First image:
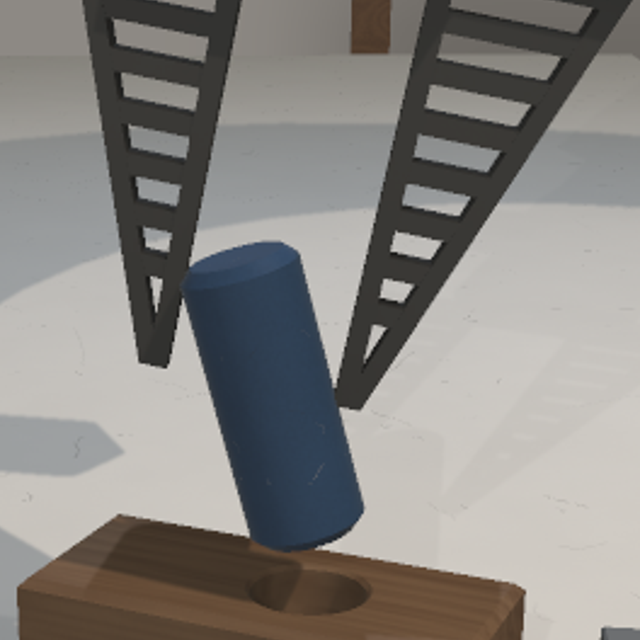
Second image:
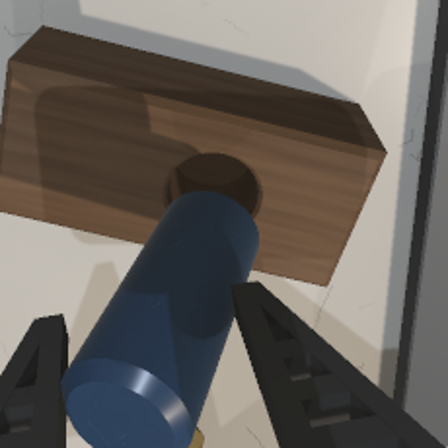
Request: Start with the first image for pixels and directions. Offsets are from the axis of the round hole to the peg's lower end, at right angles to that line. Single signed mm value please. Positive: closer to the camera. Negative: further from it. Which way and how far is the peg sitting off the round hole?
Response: 1.2
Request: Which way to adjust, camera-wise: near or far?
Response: Far.
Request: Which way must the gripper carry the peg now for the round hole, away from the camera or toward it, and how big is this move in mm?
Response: Away from the camera, 1.2 mm.
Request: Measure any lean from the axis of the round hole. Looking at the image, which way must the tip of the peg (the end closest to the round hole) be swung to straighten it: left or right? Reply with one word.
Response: left
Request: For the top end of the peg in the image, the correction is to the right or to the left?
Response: right
